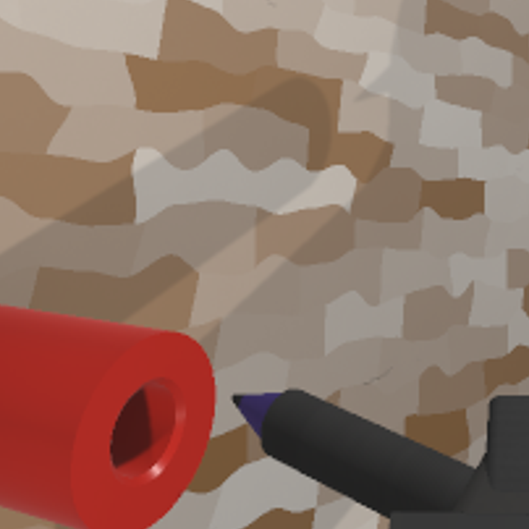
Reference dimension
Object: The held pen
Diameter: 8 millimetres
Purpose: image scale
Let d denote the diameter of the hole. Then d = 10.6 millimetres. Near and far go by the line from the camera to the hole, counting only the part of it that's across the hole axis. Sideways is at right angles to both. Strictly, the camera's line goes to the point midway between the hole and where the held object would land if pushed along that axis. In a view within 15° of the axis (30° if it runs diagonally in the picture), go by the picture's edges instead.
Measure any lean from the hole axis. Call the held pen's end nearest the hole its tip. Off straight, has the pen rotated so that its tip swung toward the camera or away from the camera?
Away from the camera

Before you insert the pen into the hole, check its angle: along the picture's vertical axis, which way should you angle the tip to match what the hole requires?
Down

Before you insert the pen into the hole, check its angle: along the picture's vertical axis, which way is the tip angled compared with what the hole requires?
Up

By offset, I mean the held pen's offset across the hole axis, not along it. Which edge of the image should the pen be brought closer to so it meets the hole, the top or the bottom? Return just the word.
bottom

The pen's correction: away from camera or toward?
Toward the camera.

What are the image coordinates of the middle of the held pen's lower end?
[233, 397]

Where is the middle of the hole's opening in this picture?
[149, 430]

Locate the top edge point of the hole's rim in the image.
[164, 385]

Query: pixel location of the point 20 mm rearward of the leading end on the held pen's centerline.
[336, 447]

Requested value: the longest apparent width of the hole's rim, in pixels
99 px

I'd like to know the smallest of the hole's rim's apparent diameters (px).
57 px

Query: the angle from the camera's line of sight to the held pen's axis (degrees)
45 degrees

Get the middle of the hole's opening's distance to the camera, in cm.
15.4 cm

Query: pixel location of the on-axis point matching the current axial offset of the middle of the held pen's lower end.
[183, 438]

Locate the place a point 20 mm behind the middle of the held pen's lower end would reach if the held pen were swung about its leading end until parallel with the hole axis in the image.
[352, 420]

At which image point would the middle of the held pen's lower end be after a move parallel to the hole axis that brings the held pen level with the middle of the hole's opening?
[200, 391]

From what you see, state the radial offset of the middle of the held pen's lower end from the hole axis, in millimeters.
9.0 mm

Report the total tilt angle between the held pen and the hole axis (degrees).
10 degrees
